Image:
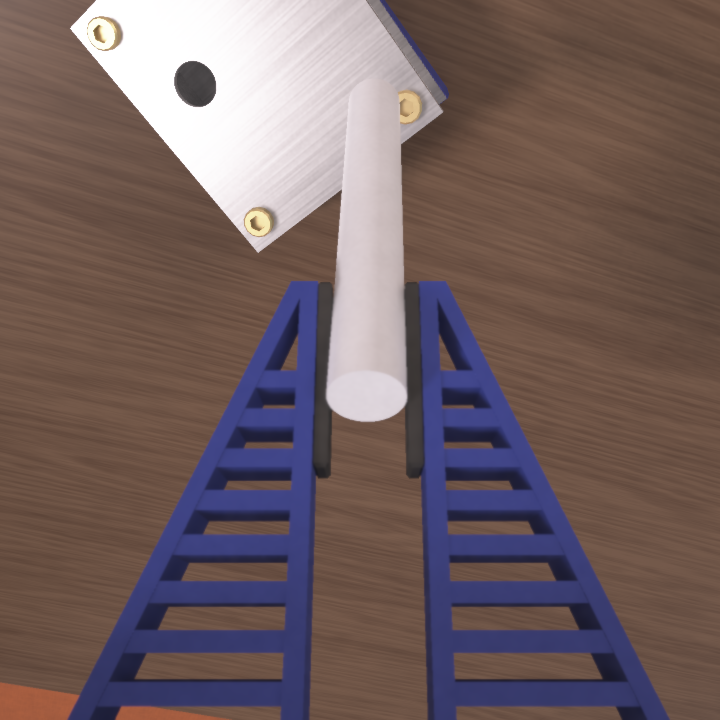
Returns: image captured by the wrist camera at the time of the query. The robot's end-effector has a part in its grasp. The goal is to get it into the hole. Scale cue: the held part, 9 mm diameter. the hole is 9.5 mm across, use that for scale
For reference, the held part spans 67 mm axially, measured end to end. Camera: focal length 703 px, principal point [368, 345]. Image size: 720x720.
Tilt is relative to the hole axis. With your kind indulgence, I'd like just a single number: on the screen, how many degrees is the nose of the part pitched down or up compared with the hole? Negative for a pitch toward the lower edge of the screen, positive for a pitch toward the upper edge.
+20°
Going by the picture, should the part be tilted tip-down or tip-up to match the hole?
tip-down
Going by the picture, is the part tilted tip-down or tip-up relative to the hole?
tip-up
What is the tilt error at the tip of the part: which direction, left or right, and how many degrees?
Left, 6°
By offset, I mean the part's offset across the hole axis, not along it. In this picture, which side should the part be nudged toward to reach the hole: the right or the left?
It should be nudged toward the left.
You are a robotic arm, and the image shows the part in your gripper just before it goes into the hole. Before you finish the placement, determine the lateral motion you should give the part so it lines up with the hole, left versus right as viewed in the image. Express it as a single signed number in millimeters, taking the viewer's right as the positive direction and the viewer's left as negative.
-41.4 mm
